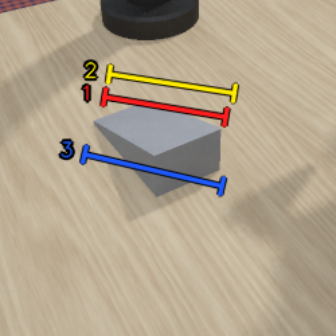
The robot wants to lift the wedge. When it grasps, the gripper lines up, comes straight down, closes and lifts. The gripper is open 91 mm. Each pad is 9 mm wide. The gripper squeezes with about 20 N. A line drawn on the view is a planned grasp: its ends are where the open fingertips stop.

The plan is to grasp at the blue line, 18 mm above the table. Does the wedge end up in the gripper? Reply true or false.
false
